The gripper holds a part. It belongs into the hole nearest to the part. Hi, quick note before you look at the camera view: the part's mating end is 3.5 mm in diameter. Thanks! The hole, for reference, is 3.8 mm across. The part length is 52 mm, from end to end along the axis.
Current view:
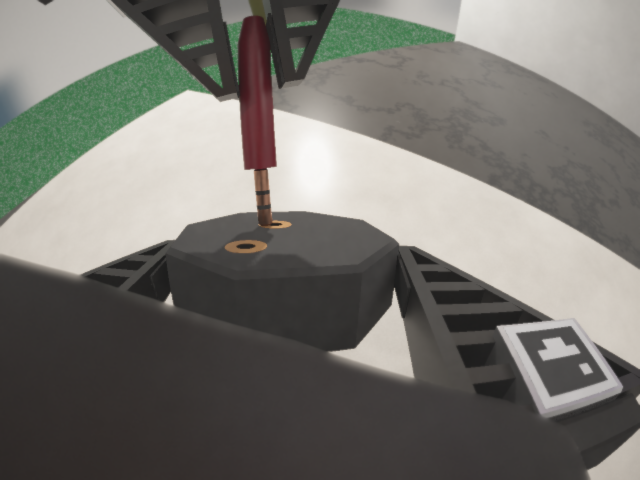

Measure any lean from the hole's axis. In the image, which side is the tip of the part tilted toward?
Right

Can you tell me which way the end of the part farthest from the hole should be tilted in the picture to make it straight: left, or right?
Right

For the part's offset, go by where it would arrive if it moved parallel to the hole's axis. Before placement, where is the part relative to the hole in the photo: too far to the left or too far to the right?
It's too far to the left.

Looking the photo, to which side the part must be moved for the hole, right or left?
Right
